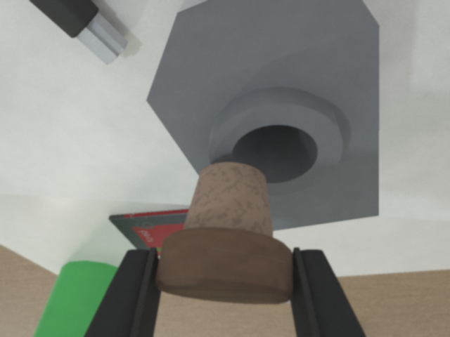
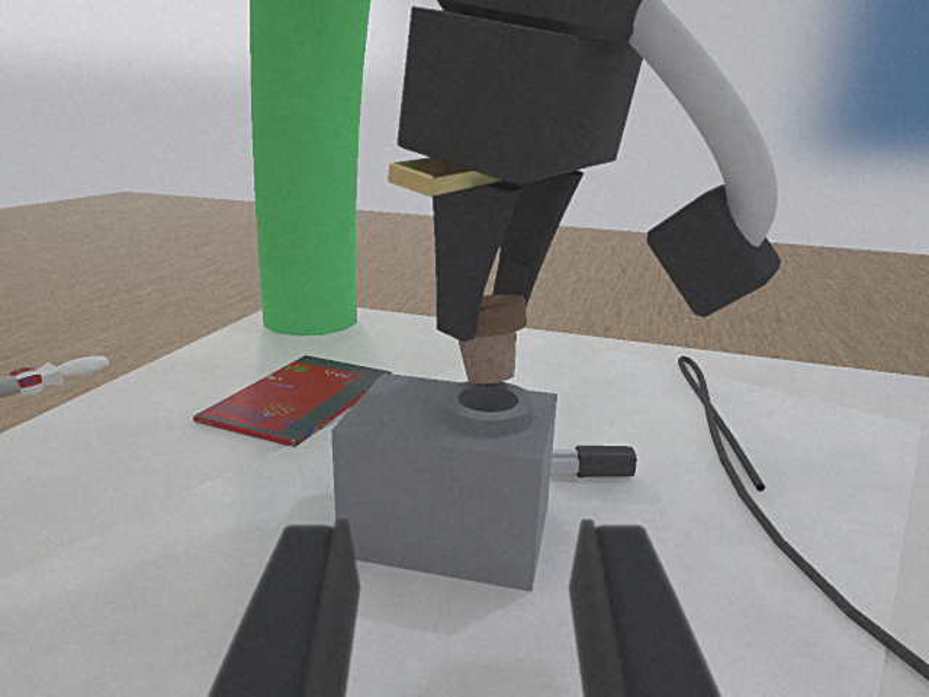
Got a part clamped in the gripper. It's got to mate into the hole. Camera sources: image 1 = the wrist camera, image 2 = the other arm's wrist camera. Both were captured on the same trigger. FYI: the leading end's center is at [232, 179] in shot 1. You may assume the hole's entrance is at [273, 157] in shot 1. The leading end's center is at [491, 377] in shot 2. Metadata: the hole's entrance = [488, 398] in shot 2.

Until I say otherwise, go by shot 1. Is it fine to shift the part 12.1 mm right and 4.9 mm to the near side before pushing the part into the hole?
No. Swing the part's tail end 3 degrees right and 11 degrees to the near side, pivoting on its leading end. Then make that move, and push it straight in.
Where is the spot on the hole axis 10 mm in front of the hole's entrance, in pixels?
[276, 184]
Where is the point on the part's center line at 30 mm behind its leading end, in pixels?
[223, 287]
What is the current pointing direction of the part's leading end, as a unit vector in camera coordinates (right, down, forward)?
[0.08, -0.87, 0.49]
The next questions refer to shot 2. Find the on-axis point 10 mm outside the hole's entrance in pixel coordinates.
[489, 375]
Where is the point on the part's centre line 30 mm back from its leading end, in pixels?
[483, 305]
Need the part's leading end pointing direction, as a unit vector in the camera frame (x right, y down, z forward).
[0.10, 0.97, 0.21]
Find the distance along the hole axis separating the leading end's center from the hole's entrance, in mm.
3.8 mm
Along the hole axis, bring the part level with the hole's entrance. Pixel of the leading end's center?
[490, 385]
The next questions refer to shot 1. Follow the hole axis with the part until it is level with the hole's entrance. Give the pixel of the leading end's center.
[232, 169]
